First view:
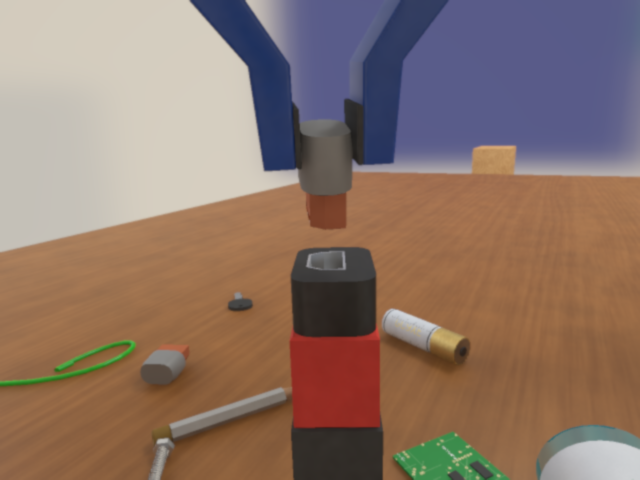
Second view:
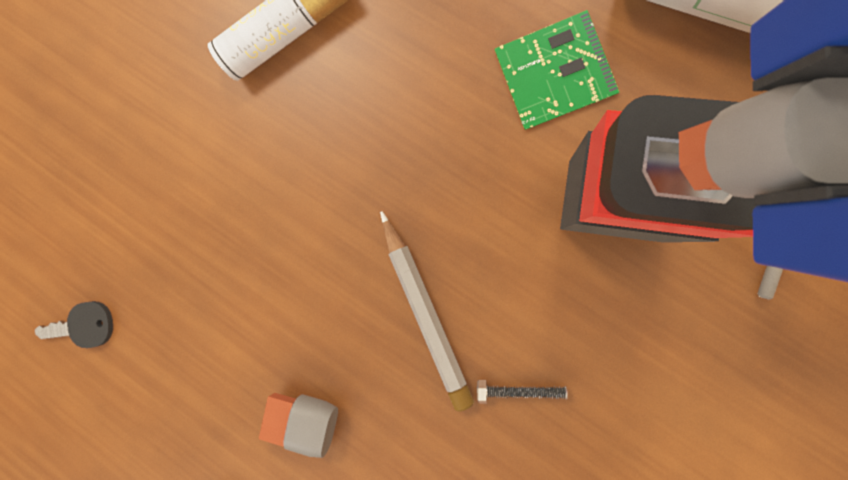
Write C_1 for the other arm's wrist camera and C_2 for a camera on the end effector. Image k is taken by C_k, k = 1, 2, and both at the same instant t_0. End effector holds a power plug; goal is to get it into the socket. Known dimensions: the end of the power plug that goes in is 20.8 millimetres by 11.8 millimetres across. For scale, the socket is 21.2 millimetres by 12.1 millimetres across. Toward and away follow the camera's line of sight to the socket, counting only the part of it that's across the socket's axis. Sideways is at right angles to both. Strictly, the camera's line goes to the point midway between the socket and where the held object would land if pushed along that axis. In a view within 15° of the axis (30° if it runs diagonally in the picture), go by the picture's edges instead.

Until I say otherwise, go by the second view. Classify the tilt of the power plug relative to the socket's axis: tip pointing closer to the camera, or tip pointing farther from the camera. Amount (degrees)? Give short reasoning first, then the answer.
If it were straight, the power plug would be seen about 21° from end-on
It's seen about 34° from end-on
Its rear end leans 34 - 21 = 13° farther from the camera, so its tip points closer to the camera
Answer: 13 degrees closer
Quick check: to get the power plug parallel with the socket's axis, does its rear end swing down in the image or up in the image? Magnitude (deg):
6 degrees up
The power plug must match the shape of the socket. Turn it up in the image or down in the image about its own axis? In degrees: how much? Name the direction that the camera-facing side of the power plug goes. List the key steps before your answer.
Across its tip, its midline runs from [727, 132] to [728, 190]
Matched to the socket, that would run from [731, 132] to [724, 189]
So it's rolled about 9° down in the image
Answer: 9 degrees up
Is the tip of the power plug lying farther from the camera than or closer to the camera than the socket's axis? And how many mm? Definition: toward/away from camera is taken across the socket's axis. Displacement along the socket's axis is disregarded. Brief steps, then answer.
The second view: tip at [727, 161], socket at [693, 170]
The first view: tip at [324, 217], socket at [326, 260]
Let g be the gap along the axis, d the offset away from the second view's camera, and s the offset downward in the second view
s ≈ 0.9 mm
In the second view it looks 6.4 mm out along the axis: 0.31 g + 0.95 d - 0.01 s = 6.4
In the first view it looks 15.3 mm out along the axis: 0.96 g - 0.25 d - 0.14 s = 15.3
Solving: g = 16.4 mm, d = 1.4 mm
Answer: 1.4 mm farther
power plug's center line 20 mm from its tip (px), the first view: [324, 162]
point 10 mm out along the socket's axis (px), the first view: [325, 233]
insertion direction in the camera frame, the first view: [0.03, 0.97, 0.24]
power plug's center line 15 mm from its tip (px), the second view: [780, 149]
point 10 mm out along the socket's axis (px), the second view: [708, 164]
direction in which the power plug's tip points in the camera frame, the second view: [-0.07, 0.00, 1.00]
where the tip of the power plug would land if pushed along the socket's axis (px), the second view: [701, 171]
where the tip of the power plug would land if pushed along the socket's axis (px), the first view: [326, 261]
